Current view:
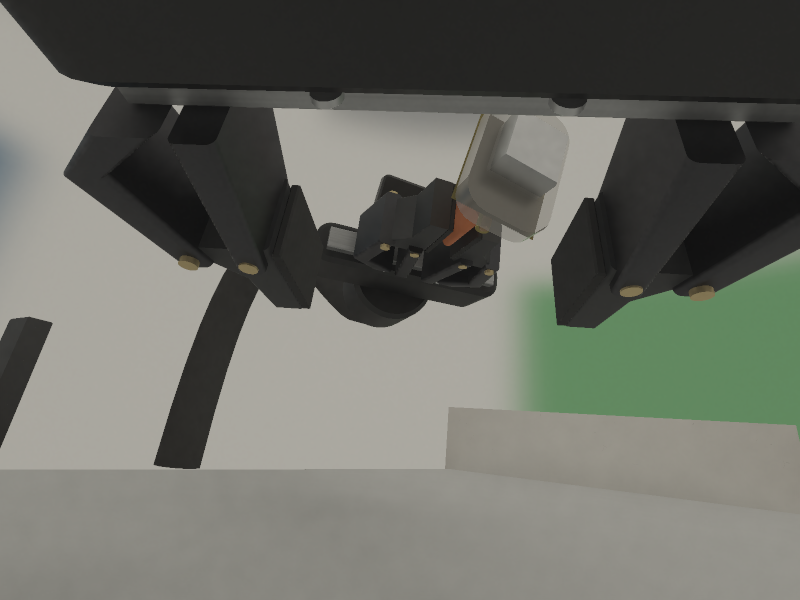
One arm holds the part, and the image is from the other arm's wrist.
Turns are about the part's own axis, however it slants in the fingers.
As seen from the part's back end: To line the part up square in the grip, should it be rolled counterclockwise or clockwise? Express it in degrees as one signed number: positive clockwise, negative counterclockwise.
12
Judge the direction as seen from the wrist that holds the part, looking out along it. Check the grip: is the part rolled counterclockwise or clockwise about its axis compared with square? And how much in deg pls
Counterclockwise, 12°
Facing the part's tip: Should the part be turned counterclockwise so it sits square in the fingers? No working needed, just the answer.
Yes
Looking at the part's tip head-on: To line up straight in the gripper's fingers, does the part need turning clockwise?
No
